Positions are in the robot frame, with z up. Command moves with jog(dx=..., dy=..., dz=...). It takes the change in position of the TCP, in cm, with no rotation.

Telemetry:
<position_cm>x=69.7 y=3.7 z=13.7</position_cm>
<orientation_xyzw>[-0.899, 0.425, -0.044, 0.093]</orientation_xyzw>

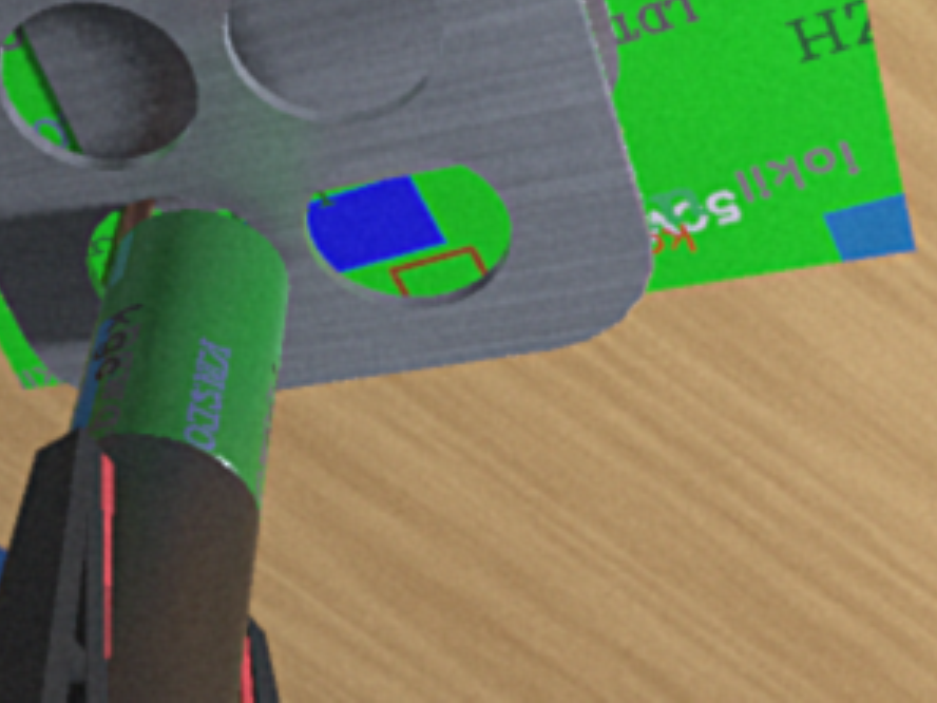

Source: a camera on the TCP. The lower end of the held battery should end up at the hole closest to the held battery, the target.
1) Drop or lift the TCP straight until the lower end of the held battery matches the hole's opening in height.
jog(dx=0.0, dy=0.0, dz=-0.2)
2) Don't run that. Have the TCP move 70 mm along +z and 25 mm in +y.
jog(dx=0.0, dy=2.5, dz=7.0)
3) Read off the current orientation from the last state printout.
[-0.899, 0.425, -0.044, 0.093]
